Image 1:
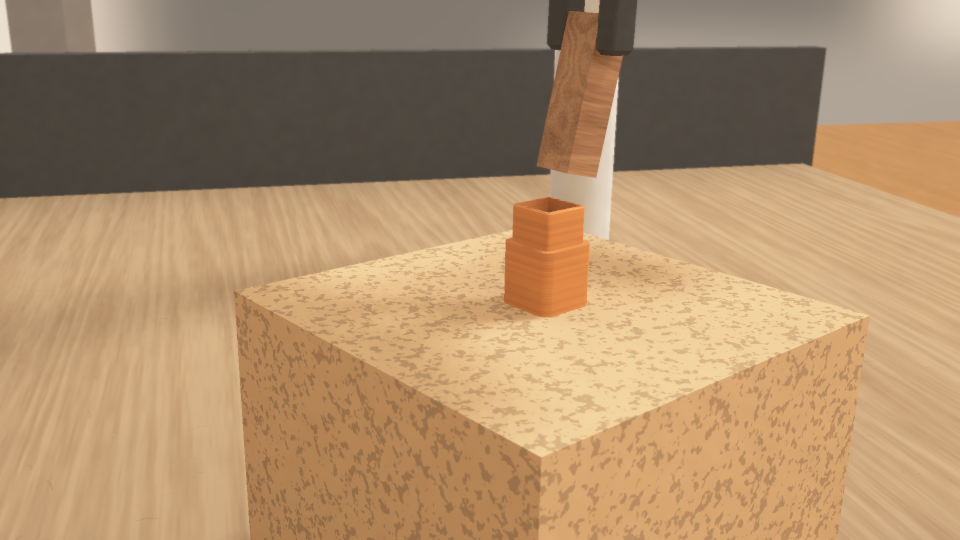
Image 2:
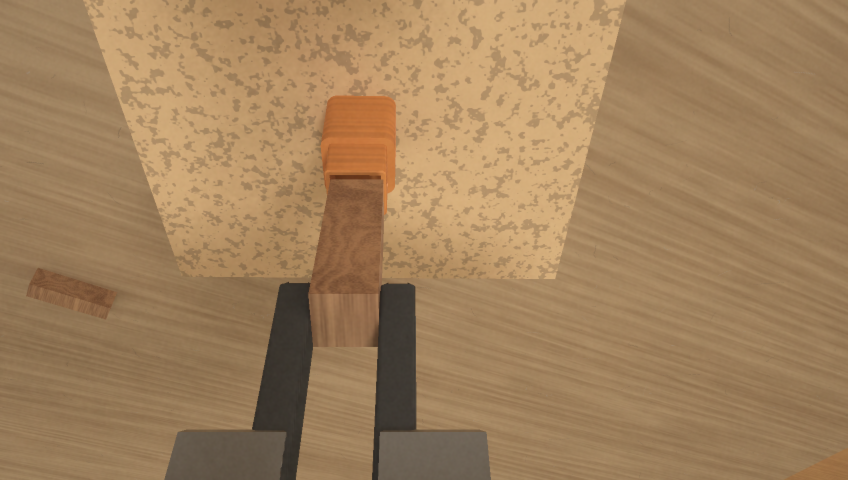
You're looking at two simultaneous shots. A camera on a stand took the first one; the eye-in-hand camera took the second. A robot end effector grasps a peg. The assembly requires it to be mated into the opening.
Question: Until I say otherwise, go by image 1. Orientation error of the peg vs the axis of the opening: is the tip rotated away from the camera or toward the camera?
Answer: toward
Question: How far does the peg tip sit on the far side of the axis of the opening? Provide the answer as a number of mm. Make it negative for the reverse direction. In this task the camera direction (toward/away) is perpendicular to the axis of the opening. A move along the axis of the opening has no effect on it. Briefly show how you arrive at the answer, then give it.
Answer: Image 1: tip at (566, 171), opening at (548, 204)
Image 2: tip at (357, 202), opening at (356, 194)
Let g be the gap along the axis, d the offset away from image 1's camera, and s the offset to the right in image 1
s ≈ 4.7 mm
In image 1 it looks 9.7 mm out along the axis: 0.97 g + 0.24 d = 9.7
In image 2 it looks 0.5 mm across the axis (right is positive): -0.77 d + 0.63 s = 0.5
Solving: g = 9.2 mm, d = 3.2 mm
Final answer: 3.2
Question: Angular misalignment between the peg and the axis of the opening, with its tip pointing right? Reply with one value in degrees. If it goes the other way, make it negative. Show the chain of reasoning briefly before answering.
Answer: Tip at (566, 171)
30 mm back along its center line: (588, 68)
If it were straight, that would be at (570, 67)
The difference has a component of 17.8 px right
At about 3.54 px/mm, that's 17.8 / 3.54 = 5.0 mm
Its tail end leans asin(5.0 / 30) = 10° that way, so its tip points left
Final answer: -10
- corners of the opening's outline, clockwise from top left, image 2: (329, 174), (381, 175), (382, 212), (333, 212)
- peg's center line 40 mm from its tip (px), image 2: (346, 305)
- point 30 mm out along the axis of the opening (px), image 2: (348, 283)
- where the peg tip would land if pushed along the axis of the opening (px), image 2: (359, 177)
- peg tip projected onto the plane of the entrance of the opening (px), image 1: (565, 202)
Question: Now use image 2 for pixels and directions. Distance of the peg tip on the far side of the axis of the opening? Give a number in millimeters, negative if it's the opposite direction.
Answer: -5.6
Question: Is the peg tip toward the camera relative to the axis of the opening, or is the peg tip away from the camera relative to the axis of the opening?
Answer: toward
